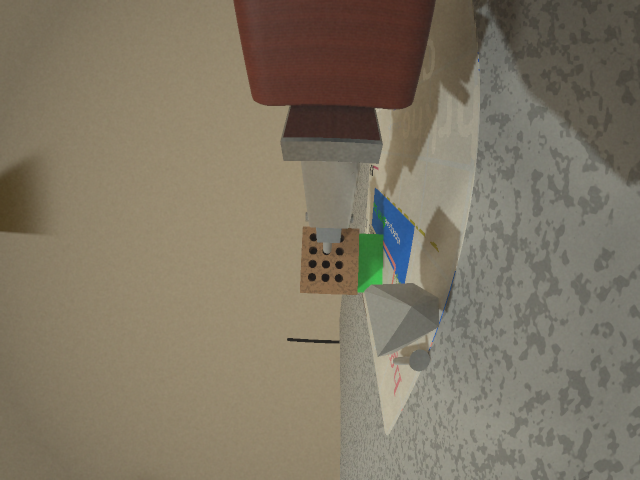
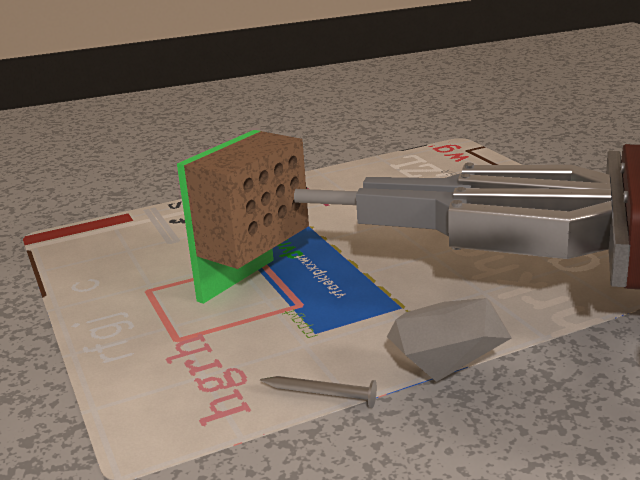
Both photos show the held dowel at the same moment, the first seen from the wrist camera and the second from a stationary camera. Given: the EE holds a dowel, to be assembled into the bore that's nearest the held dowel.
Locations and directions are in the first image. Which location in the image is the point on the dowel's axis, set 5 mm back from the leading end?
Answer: (327, 246)

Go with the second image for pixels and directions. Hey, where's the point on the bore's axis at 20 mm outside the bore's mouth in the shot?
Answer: (312, 198)

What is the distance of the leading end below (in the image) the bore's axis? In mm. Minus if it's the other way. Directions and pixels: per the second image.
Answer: 0

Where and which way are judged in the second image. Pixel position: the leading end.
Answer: (296, 195)

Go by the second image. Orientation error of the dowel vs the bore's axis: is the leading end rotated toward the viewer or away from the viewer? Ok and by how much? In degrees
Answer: Toward, 19°

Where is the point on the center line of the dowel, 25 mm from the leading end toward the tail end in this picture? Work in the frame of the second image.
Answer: (345, 197)

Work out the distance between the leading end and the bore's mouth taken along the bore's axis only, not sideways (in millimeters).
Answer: 10 mm

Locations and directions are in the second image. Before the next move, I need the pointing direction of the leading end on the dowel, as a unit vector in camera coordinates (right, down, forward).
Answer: [-0.96, -0.06, 0.27]

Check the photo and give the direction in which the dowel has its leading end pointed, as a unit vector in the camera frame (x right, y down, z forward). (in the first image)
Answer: [0.01, 0.48, 0.88]

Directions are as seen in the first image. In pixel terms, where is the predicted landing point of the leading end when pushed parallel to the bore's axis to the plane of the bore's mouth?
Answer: (327, 250)

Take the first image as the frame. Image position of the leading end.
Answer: (327, 249)

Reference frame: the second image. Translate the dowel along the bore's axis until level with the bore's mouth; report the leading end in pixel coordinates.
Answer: (281, 192)

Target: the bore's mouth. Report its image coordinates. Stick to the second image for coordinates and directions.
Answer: (280, 191)

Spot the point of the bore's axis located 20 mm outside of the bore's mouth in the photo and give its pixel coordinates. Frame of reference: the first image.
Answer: (326, 248)

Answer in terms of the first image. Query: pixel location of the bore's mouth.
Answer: (326, 251)

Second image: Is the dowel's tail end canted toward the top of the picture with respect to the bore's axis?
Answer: Yes

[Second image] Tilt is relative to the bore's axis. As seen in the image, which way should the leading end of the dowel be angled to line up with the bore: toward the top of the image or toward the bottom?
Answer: top
